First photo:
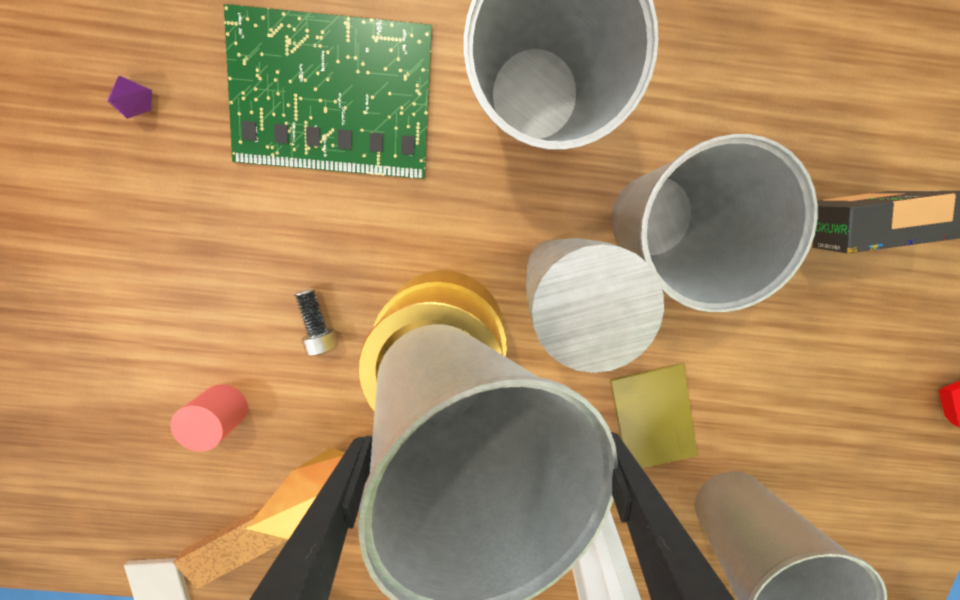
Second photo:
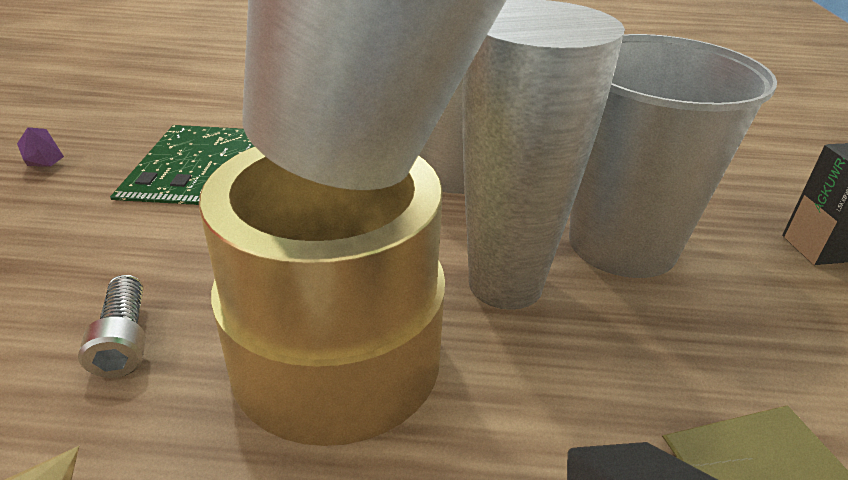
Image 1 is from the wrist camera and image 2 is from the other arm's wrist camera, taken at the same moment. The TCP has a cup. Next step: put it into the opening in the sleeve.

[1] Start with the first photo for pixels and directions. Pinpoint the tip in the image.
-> (433, 377)
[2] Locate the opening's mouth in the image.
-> (431, 373)
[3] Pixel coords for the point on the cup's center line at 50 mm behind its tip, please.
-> (475, 458)
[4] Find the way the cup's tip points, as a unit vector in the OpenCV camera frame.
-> [-0.32, -0.25, 0.91]
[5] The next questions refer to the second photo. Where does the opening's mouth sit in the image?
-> (323, 186)
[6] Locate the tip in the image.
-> (330, 137)
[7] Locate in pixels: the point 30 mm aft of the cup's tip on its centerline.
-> (368, 9)
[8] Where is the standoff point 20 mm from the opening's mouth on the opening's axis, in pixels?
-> (317, 106)
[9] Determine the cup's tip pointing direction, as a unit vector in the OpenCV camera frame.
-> [-0.34, 0.75, 0.57]
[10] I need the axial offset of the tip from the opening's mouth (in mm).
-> 10.9 mm
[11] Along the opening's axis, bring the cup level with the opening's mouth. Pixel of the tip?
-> (333, 179)
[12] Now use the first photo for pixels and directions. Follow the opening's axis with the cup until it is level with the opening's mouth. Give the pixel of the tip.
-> (436, 365)
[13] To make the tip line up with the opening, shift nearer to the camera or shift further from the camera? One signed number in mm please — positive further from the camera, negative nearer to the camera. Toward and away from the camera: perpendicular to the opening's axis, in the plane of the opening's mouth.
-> +3.7
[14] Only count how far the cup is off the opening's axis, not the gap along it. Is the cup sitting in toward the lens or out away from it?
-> in
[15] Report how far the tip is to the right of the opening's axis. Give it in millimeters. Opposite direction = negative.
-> +1.0
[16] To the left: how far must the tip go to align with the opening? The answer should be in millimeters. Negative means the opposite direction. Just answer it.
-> +1.0
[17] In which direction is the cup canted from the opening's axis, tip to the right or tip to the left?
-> left
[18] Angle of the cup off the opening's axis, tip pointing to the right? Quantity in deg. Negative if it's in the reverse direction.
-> -18
